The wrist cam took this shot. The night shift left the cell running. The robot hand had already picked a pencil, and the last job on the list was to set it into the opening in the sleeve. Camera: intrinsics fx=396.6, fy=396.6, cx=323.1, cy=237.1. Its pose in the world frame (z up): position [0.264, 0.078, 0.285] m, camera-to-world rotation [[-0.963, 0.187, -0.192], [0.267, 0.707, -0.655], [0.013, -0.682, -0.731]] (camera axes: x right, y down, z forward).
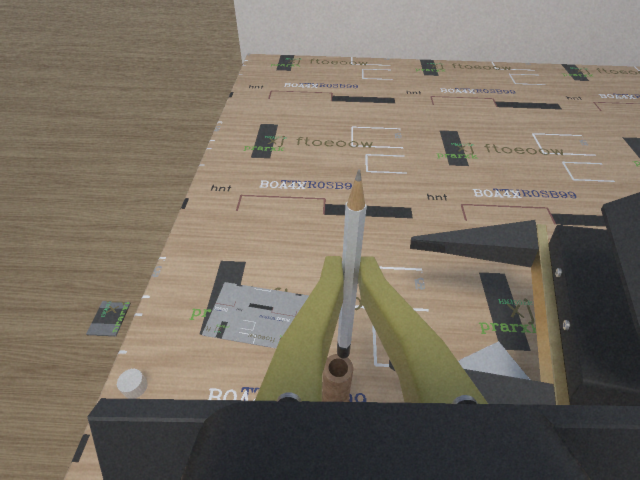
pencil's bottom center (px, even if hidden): (343, 353)
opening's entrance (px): (338, 367)
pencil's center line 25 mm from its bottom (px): (345, 330)
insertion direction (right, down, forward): [-0.01, 0.68, 0.73]
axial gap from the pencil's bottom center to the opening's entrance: 0.0093 m
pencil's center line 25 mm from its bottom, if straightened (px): (345, 329)
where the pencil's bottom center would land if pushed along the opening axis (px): (342, 360)

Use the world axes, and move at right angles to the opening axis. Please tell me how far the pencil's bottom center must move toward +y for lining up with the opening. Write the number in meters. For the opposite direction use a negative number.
+0.0033

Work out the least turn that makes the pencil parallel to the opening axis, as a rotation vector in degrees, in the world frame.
[1, -1, 0]

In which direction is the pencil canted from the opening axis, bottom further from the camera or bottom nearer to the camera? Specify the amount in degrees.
1° further

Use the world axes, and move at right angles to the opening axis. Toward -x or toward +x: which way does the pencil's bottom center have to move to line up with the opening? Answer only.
+x

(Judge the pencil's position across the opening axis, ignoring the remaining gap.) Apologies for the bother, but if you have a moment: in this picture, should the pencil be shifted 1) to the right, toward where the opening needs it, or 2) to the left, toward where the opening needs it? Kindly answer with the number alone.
2

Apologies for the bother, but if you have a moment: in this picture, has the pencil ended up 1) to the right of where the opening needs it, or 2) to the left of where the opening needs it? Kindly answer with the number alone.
1

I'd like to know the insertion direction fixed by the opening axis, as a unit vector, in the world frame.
[0.00, 0.00, -1.00]

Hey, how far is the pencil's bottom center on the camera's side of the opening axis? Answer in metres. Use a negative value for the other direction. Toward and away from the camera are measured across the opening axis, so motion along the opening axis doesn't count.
-0.0044

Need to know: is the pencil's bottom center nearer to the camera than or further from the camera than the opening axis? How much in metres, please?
0.0044 m further

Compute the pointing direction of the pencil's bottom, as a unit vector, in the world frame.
[-0.02, -0.02, -1.00]

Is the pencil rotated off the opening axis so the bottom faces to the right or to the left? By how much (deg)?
0°

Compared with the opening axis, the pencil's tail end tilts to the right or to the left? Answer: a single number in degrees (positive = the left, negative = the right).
0
